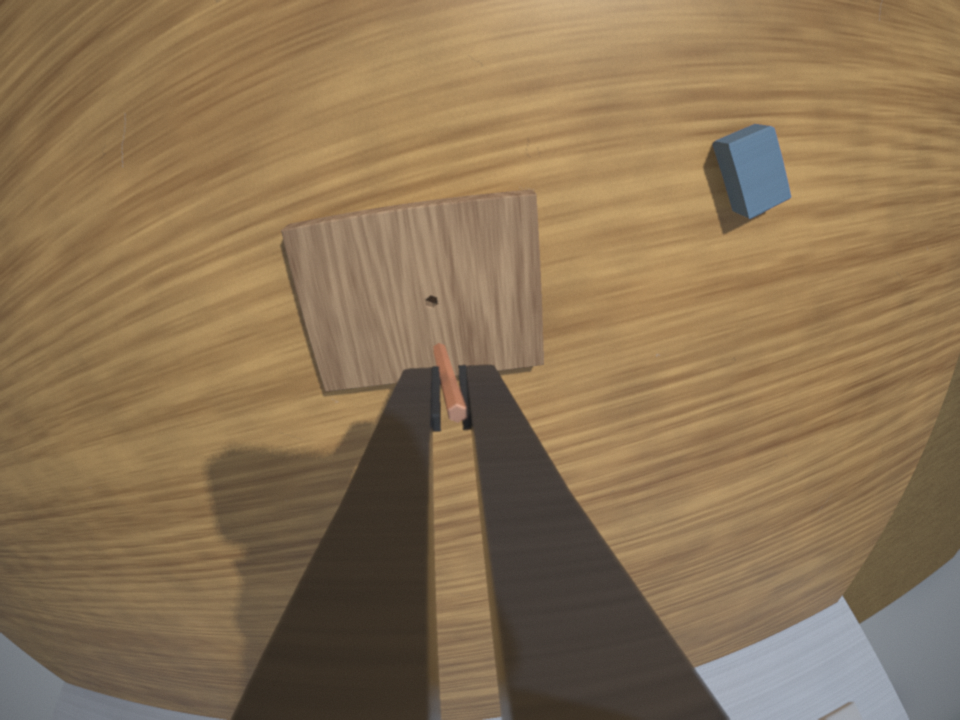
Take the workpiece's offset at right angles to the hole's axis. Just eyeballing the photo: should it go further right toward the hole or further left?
It should go further left.
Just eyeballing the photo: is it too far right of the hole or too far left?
It's too far right.
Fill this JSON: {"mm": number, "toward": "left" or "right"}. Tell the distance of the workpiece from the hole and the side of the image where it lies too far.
{"mm": 2.7, "toward": "right"}
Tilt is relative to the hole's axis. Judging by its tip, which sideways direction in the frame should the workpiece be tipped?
Right
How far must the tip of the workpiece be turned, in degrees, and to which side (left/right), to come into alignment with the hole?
4 degrees, right
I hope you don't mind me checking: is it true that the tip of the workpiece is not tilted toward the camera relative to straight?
Yes
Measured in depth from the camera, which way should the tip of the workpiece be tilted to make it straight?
Toward the camera
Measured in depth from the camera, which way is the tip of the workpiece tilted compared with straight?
Away from the camera
